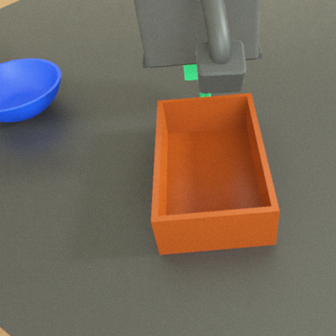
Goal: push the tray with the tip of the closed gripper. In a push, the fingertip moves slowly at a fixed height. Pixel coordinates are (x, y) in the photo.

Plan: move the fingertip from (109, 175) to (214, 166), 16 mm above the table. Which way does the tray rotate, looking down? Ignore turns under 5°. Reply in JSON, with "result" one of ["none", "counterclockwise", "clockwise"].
{"result": "none"}
